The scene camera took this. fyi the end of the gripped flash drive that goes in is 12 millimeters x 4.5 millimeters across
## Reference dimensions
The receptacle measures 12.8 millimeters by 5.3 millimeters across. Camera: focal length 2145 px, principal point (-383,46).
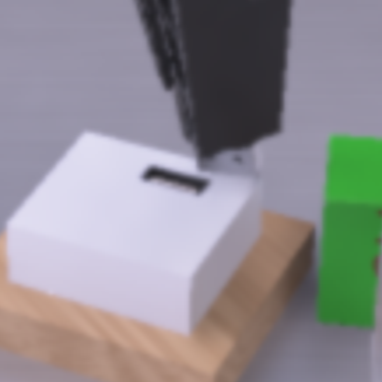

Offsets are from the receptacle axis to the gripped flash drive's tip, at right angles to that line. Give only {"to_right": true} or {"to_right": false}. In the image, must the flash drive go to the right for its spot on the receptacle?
{"to_right": false}
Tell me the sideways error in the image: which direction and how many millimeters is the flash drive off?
Right, 10.6 mm
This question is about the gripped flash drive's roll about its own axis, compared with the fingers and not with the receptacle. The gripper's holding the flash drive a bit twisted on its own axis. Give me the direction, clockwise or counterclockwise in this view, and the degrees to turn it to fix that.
Counterclockwise, 32°
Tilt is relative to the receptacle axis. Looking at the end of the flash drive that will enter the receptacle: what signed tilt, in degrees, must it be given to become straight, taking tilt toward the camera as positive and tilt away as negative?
18°
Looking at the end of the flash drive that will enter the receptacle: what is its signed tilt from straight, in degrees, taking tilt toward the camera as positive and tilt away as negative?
-18°
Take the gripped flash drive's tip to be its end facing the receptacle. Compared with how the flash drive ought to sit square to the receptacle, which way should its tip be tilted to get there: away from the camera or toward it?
Toward it
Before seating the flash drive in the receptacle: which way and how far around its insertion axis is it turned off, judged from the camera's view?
counterclockwise 10°
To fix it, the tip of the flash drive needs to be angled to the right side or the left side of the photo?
It needs to be angled to the left side.
